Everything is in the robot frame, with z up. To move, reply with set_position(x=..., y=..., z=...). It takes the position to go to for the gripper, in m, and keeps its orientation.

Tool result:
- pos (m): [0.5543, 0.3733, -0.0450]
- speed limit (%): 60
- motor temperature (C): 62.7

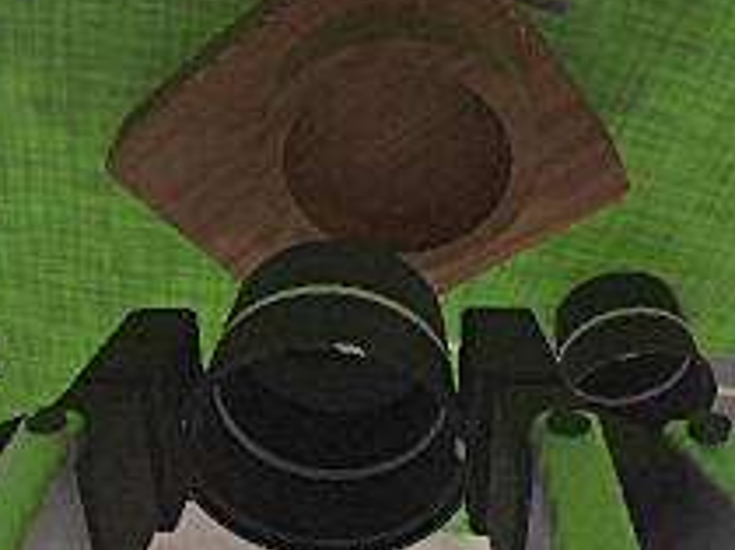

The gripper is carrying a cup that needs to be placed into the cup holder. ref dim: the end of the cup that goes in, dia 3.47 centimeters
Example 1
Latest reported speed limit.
60%
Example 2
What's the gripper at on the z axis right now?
-0.0450 m
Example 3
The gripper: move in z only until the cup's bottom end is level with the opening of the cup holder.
set_position(x=0.5543, y=0.3733, z=-0.0730)
